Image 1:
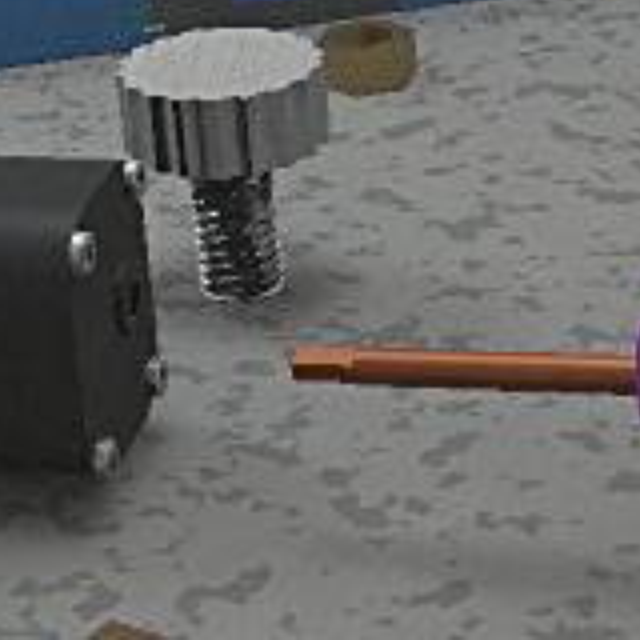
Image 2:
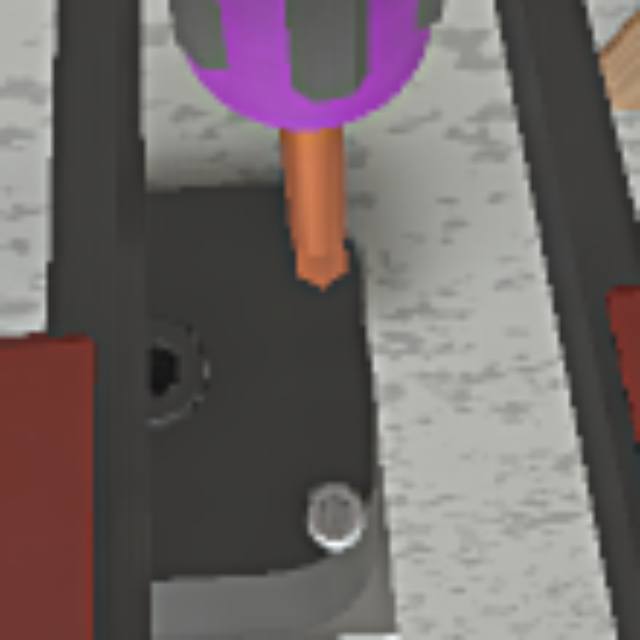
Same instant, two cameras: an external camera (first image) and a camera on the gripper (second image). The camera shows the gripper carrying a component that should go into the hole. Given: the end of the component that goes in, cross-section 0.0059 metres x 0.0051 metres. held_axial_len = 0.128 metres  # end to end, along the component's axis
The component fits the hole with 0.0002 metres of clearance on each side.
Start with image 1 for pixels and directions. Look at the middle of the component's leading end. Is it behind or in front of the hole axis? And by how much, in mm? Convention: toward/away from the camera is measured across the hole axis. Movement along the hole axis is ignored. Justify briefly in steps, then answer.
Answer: Image 1: leading end at (294, 364), hole at (135, 299)
Image 2: leading end at (320, 261), hole at (155, 368)
Let g be the gap along the axis, d the offset away from image 1's camera, and s the offset downward in image 1
s ≈ 8.7 mm
In image 1 it looks 25.0 mm out along the axis: 0.96 g + 0.3 d = 25.0
In image 2 it looks 20.2 mm across the axis (right is positive): -0.69 d + 0.72 s = 20.2
Solving: g = 32.4 mm, d = -20.2 mm
Answer: in front, 20.2 mm

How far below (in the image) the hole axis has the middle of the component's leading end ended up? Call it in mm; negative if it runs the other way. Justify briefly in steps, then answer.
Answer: Leading end at (294, 364), hole at (135, 299)
Gap along the axis ≈ 32.4 mm
Pushed straight in, it lands at (96, 352)
Its miss has a component of 54.3 px toward the bottom of the picture
Scale that way ≈ 6.22 px/mm
Offset = 54.3 / 6.22 = 8.7 mm
Answer: +8.7

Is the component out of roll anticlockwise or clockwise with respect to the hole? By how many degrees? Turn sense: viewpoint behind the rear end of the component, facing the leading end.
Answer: Unclear from this view: probably between 16° clockwise and 14° anticlockwise. I'd look again from closer, or from another side.

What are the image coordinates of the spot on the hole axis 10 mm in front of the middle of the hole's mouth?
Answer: (193, 302)

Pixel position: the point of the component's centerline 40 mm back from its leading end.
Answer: (553, 372)

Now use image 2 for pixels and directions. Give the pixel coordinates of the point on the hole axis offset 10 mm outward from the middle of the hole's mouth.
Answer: (145, 339)

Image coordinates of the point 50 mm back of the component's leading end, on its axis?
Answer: (306, 46)

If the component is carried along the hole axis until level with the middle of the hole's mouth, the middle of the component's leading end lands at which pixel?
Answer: (332, 365)
